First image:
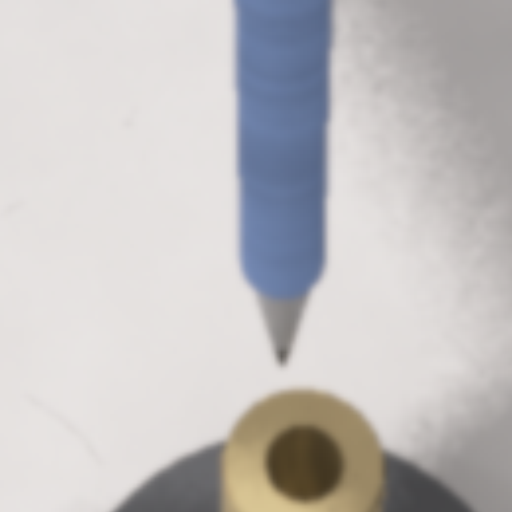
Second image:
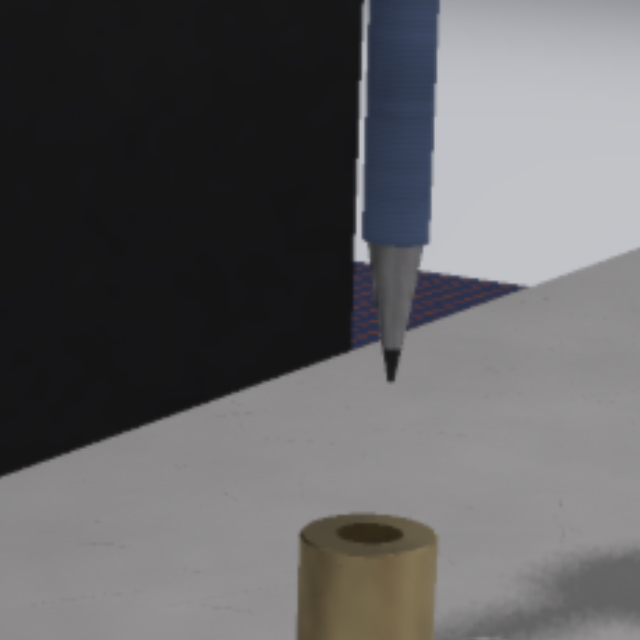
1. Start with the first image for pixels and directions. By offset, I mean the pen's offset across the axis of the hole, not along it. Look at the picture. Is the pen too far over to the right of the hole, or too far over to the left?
left

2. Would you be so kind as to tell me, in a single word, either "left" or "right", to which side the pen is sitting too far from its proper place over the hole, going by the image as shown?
left

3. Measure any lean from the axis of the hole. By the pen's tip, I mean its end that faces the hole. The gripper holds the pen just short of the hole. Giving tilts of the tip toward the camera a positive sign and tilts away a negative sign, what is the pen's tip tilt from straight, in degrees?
+2°
